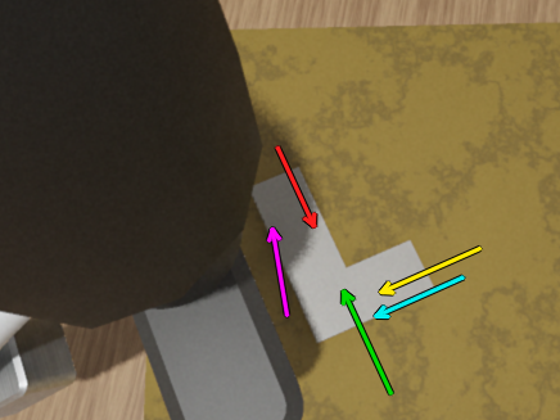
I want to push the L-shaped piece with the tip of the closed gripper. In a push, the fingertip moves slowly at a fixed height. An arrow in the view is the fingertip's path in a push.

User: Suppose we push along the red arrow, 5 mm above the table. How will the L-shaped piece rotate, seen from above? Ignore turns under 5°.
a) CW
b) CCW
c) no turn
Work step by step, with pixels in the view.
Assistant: The push goes from (277, 147) to (313, 225).
In the view, it goes mostly down.
The center of mass is at (331, 261).
The push's line passes through the center of mass.
Pushing down, through the center of mass, slides it with almost no turn.
Answer: c
